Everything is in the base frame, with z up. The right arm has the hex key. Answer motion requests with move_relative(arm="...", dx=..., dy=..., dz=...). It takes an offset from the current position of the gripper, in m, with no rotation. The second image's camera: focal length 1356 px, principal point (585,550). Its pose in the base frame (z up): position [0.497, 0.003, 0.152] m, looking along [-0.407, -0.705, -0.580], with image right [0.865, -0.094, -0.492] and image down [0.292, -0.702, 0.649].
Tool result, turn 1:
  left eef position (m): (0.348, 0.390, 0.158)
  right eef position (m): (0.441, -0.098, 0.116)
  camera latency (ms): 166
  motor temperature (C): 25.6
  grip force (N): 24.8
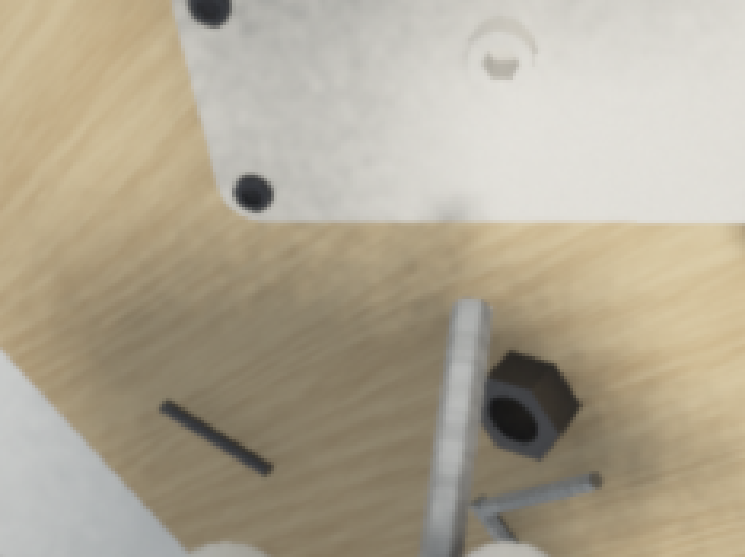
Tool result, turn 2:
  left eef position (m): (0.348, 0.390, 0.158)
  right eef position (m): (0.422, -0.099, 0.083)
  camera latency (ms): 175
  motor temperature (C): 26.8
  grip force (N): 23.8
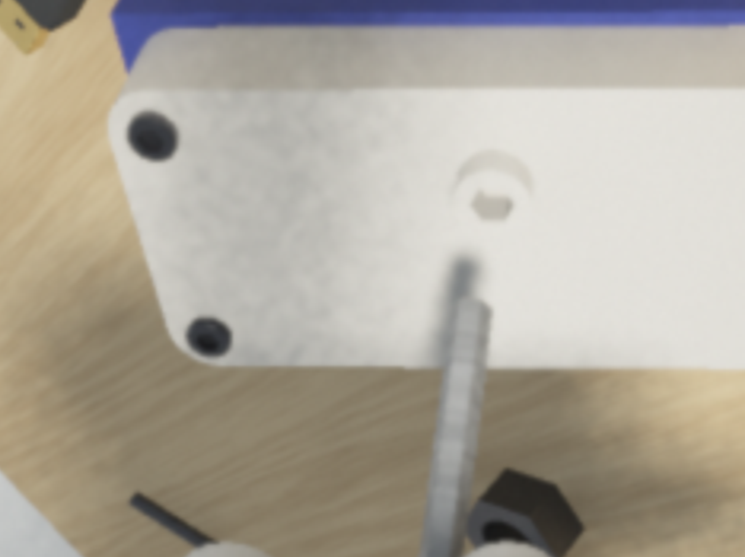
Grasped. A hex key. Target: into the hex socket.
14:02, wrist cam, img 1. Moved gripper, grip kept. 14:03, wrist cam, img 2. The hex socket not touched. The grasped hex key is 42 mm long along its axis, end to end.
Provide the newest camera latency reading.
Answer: 175 ms
